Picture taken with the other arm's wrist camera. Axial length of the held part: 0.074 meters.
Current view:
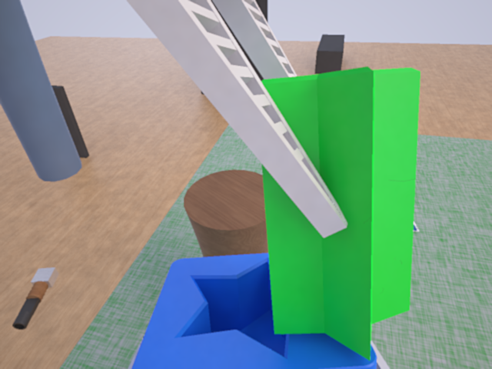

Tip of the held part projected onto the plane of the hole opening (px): (334, 313)
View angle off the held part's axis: 54°

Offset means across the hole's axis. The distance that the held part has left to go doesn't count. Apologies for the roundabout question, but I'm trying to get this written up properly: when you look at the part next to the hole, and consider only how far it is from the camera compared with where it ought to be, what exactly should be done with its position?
Move it farther from the camera

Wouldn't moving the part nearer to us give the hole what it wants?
No

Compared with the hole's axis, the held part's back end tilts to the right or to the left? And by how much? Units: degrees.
Left, 2°

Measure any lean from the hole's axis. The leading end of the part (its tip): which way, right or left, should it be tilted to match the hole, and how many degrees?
Left, 2°
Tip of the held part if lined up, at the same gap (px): (249, 295)
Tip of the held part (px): (334, 310)

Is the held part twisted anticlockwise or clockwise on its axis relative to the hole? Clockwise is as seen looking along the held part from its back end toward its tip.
Clockwise

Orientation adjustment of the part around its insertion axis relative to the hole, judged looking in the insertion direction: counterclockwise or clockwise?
counterclockwise

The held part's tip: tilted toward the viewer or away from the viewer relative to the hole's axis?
Toward

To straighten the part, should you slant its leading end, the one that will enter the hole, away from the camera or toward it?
away
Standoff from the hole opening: 0.1 cm
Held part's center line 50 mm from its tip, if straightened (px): (338, 162)
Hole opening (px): (250, 297)
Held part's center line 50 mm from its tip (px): (331, 161)
